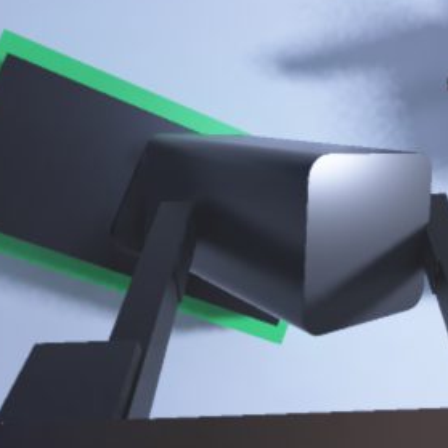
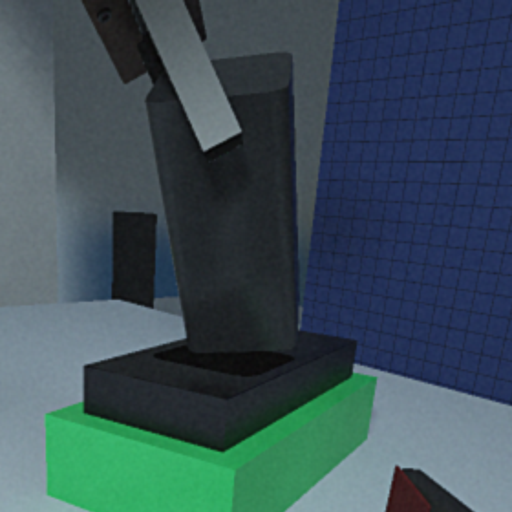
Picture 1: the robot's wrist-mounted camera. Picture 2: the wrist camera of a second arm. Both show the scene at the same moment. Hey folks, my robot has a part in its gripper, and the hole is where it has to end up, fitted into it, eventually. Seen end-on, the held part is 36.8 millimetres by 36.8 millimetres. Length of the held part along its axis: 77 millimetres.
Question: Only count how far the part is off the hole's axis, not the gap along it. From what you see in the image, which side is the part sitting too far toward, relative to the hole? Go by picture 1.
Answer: The right

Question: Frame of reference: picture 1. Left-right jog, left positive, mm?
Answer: 3 mm

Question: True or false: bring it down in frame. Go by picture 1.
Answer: True

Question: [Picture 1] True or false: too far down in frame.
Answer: False

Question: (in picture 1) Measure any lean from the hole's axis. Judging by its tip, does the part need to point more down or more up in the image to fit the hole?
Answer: down

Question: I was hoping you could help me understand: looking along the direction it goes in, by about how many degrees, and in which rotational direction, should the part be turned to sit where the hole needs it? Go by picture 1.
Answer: 23° clockwise

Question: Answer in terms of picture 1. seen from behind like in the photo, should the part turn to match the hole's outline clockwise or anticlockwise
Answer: clockwise

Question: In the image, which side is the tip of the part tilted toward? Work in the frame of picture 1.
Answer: Left

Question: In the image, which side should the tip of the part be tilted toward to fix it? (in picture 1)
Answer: Right

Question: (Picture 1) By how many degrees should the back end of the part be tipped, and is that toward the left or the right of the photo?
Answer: 24°, toward the left.
